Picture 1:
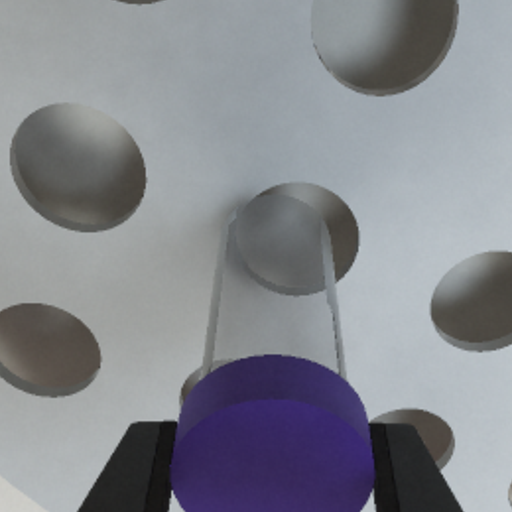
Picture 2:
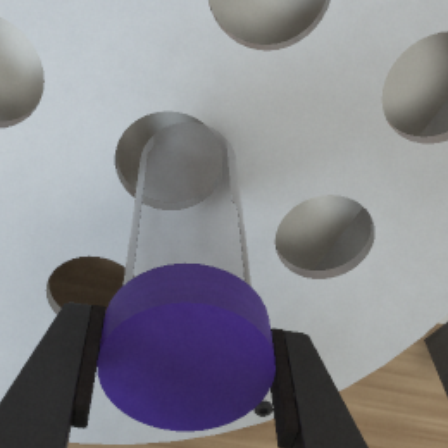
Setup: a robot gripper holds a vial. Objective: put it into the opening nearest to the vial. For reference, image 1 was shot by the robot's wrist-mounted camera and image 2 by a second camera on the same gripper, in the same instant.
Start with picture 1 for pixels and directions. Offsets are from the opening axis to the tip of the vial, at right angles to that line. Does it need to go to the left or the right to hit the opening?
right
